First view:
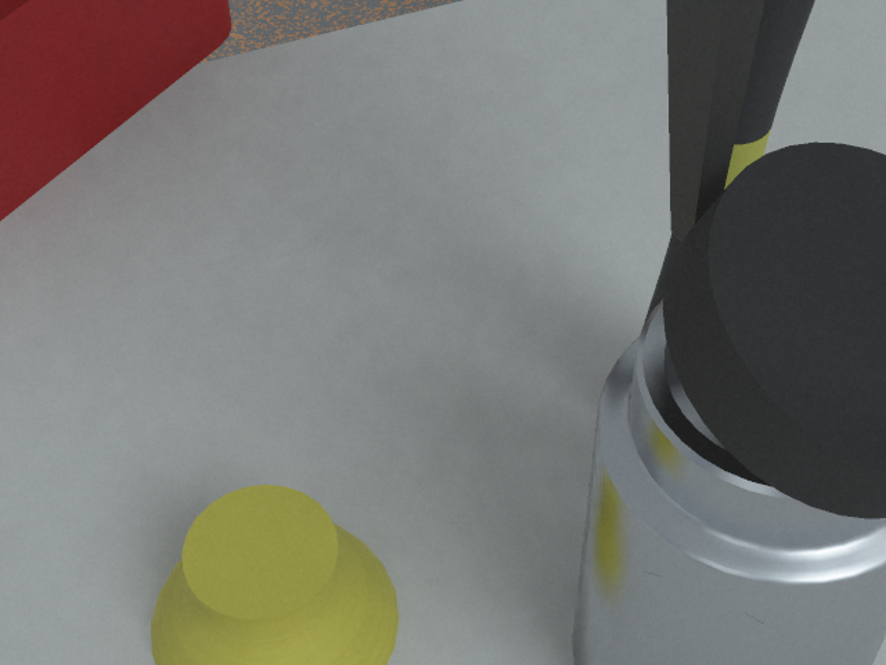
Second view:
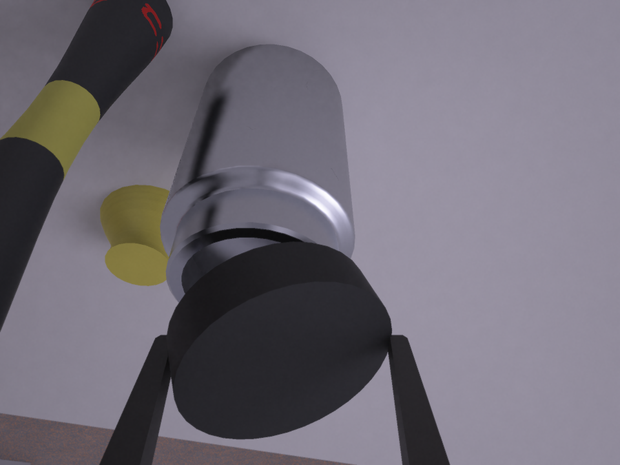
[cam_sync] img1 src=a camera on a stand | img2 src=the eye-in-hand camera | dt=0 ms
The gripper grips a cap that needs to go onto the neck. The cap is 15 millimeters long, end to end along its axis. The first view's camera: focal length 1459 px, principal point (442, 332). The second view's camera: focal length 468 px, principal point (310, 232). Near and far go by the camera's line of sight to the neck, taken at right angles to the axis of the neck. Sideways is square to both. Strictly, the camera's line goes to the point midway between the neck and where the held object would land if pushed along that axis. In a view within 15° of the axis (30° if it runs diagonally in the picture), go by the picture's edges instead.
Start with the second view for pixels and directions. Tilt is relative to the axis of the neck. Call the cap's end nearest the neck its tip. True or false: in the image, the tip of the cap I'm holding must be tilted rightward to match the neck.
True

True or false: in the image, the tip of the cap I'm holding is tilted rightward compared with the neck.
False

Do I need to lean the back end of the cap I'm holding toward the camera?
No.

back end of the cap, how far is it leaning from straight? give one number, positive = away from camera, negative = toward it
-10°

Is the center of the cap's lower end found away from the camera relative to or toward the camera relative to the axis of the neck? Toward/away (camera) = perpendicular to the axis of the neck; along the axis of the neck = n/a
away
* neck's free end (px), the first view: (790, 368)
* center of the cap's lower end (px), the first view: (827, 349)
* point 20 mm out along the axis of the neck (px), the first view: (813, 282)
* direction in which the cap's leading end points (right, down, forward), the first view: [-0.30, 0.47, 0.83]
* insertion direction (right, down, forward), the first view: [0.01, 0.64, 0.77]
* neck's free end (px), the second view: (253, 287)
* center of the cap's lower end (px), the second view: (273, 324)
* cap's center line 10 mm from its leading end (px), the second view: (284, 354)
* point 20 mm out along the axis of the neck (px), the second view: (246, 352)
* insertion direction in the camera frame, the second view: [0.00, -0.70, 0.71]
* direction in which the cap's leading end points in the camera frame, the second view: [-0.34, -0.56, 0.75]
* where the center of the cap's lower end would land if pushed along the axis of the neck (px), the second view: (275, 290)
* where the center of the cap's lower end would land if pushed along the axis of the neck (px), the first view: (814, 395)
